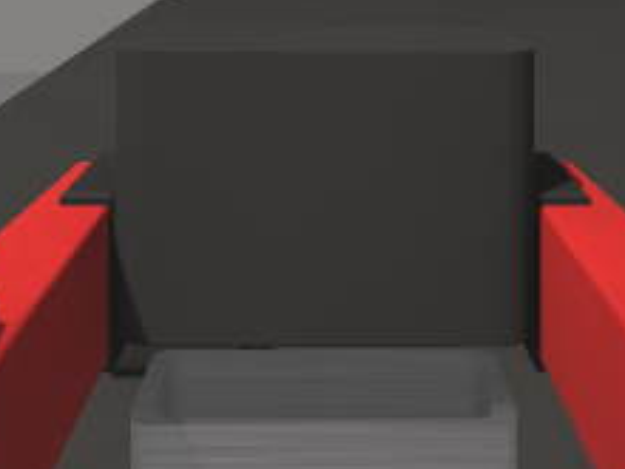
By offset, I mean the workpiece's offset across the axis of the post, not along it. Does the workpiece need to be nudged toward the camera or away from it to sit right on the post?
Toward it
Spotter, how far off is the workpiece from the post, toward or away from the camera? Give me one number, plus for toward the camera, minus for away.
-2.3 mm
